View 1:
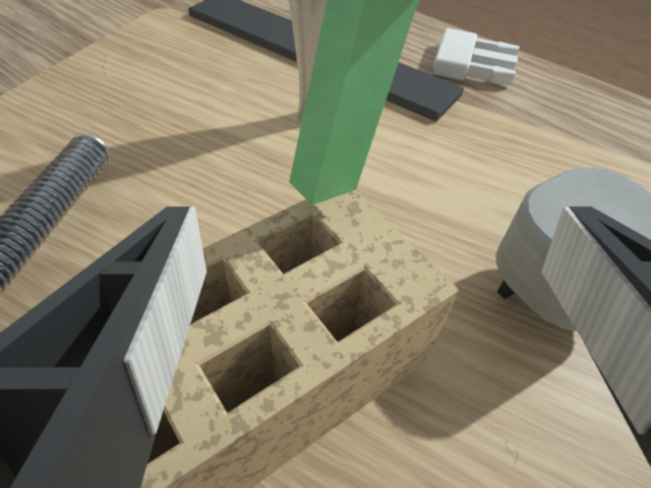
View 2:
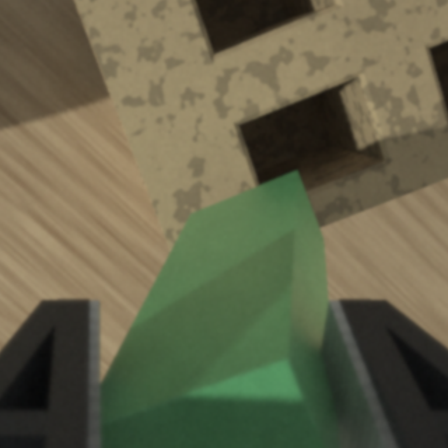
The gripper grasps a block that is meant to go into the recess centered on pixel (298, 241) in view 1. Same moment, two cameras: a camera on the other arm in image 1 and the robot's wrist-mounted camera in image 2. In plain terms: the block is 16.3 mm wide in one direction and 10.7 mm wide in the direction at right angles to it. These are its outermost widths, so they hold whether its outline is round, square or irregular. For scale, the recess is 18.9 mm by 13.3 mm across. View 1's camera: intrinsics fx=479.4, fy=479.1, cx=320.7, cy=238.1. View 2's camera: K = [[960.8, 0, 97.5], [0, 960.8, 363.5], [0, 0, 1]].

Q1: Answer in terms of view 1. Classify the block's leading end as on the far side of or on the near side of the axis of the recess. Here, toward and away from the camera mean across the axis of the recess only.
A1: far side

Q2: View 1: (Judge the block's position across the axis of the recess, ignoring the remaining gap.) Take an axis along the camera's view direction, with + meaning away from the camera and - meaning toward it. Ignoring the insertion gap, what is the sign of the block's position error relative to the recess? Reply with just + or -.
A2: +

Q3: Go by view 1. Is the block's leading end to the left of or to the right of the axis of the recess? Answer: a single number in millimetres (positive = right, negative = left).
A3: 6

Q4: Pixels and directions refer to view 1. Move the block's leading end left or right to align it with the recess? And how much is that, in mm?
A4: left, 6 mm

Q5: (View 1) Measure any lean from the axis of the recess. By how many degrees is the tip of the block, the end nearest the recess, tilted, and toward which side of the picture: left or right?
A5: 10° to the left

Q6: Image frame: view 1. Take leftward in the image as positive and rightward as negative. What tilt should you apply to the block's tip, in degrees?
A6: -10°

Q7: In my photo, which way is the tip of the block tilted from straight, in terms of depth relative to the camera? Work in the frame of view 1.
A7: Toward the camera

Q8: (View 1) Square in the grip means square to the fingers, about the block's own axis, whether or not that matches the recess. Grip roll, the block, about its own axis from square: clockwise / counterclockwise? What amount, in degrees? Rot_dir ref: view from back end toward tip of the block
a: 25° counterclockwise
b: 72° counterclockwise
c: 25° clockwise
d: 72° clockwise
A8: a
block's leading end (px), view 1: (322, 186)
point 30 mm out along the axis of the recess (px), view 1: (298, 158)
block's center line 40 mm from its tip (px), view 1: (360, 47)
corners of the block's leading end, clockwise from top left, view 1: (288, 182), (332, 169), (356, 190), (312, 205)
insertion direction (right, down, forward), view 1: [-0.04, 0.64, 0.77]
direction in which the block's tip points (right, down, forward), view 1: [-0.21, 0.71, 0.67]
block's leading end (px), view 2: (256, 226)
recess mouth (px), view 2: (313, 143)
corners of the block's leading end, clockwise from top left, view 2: (190, 213), (297, 169), (324, 239), (218, 279)
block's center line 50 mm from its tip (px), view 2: (233, 338)
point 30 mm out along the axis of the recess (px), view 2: (366, 159)
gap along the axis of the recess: 9 mm
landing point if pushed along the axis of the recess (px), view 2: (247, 217)
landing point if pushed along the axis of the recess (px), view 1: (321, 207)

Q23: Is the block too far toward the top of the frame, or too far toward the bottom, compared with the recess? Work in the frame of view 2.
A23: Too far toward the bottom
